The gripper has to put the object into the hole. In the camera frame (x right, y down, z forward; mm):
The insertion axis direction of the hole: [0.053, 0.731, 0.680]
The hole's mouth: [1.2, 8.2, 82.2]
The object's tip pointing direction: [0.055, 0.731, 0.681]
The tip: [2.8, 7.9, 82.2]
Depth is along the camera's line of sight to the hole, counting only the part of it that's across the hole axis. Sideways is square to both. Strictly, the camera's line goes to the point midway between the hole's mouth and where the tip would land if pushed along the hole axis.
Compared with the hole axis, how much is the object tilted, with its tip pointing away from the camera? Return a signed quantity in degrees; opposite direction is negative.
0
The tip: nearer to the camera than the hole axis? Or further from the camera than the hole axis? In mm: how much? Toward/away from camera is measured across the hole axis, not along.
further, 0.1 mm
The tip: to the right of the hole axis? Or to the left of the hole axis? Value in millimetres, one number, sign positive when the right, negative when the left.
+1.6
